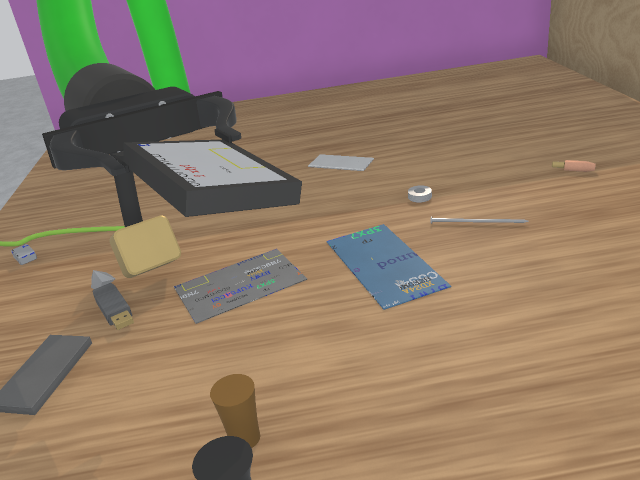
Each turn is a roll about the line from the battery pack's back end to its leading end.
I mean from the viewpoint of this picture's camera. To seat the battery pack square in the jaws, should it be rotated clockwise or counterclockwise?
counterclockwise
